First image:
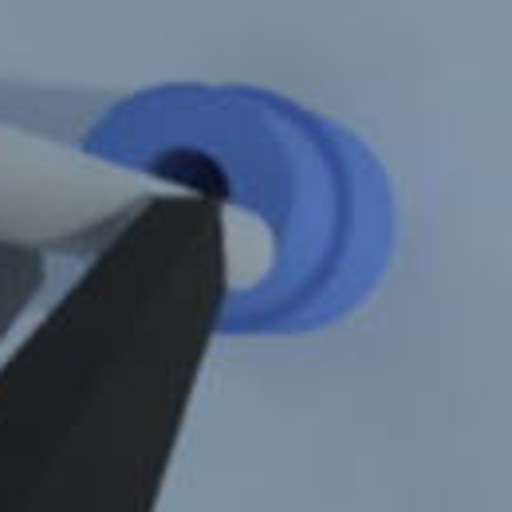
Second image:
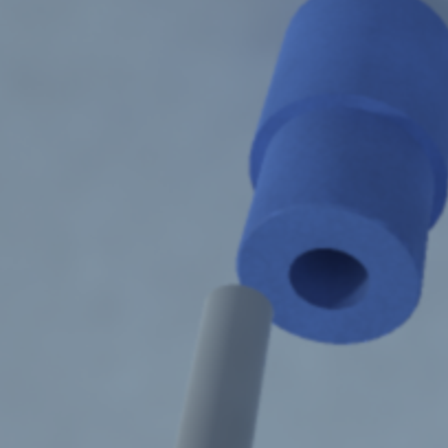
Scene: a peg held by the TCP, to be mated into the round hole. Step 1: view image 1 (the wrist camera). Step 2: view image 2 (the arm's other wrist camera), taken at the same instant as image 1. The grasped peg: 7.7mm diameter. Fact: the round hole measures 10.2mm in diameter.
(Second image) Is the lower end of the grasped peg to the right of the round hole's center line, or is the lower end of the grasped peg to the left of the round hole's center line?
left

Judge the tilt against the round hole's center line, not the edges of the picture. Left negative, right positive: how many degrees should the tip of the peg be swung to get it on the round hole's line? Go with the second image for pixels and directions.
3°

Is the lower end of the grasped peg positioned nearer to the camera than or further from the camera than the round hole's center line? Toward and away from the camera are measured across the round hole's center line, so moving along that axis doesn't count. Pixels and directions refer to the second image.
nearer

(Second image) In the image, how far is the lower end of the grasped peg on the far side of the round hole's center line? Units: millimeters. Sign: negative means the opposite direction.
-4

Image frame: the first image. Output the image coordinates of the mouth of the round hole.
(180, 197)

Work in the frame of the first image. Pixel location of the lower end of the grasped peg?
(233, 249)

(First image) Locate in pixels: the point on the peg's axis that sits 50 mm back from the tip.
(40, 195)

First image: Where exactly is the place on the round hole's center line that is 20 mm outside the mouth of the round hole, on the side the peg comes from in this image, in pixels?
(125, 184)

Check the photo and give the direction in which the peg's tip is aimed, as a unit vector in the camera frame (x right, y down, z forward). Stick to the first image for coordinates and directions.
[0.11, 0.15, 0.98]

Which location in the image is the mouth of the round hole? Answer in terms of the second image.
(329, 279)

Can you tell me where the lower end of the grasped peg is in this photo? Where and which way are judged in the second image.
(239, 309)

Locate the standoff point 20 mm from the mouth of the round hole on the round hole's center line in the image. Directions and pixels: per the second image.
(307, 393)

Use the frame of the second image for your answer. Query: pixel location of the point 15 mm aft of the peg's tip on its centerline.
(221, 407)

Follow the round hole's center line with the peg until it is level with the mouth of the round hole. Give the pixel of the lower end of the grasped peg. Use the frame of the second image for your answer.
(258, 237)

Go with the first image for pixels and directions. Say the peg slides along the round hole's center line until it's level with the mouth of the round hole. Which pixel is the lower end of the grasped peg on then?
(263, 254)

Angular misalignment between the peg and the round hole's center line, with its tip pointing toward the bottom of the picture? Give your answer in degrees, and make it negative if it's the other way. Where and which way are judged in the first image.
2
